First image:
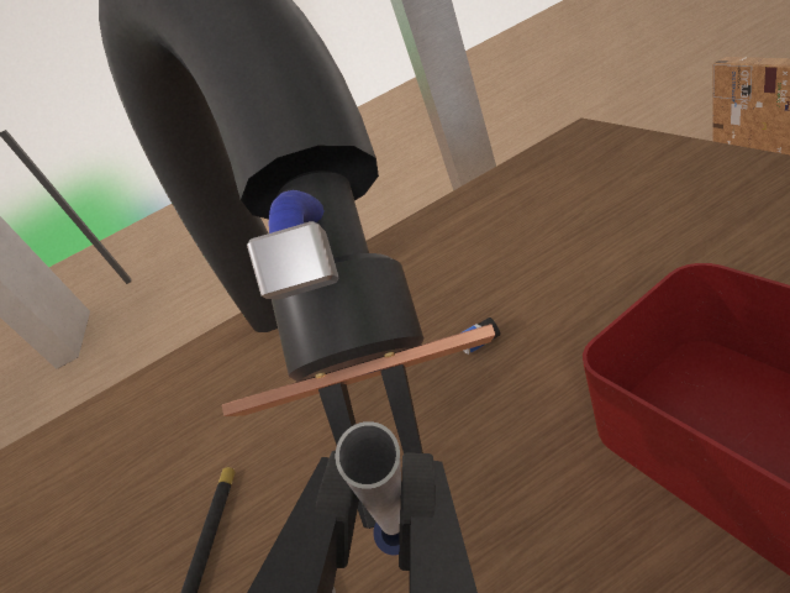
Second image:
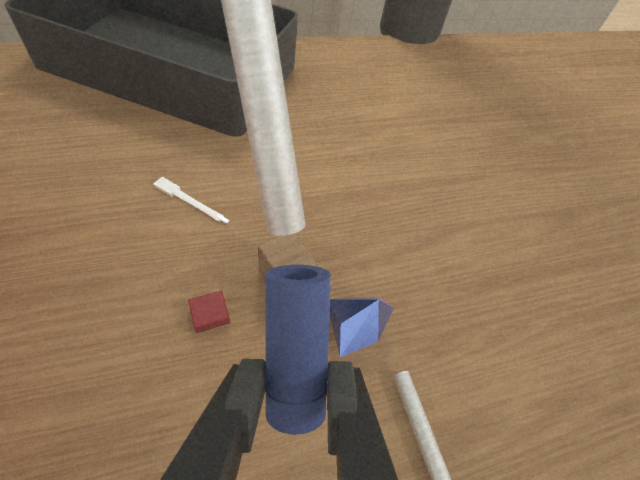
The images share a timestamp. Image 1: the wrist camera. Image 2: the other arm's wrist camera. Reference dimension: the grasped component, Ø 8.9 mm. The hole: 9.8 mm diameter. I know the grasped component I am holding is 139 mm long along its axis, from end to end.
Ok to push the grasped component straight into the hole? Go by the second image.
No. Tilt the grasped component's back end 9° right and 13° away from the camera, pivoting on its tip. Shift the grasped component 3.0 mm right and 6.3 mm away from the camera. Then slide it straight in.
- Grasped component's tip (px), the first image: [391, 521]
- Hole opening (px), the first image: [393, 533]
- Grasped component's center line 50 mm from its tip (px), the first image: [387, 510]
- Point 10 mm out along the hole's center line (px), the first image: [390, 539]
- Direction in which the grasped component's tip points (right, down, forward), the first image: [0.01, 0.48, 0.88]
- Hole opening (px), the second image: [298, 273]
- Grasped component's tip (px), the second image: [286, 227]
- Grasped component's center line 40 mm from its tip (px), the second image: [252, 34]
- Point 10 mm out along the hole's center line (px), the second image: [298, 235]
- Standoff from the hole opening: 13.1 mm
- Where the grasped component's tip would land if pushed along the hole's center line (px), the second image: [285, 281]
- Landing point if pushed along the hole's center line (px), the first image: [395, 514]
